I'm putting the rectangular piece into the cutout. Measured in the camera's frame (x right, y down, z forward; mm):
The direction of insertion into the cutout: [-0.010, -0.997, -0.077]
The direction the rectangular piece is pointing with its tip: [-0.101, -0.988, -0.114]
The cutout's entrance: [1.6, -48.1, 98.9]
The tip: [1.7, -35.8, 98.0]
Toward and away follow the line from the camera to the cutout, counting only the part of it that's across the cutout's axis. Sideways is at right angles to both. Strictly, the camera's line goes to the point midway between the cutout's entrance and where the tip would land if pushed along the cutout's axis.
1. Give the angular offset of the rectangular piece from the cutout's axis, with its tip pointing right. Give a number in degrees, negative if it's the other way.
-5

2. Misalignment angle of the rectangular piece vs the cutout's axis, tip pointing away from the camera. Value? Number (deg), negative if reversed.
-2

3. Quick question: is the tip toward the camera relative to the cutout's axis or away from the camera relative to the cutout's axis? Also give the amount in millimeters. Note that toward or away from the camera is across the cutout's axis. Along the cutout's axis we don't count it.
1.9 mm toward

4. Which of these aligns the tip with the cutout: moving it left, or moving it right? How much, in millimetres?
0.0 mm
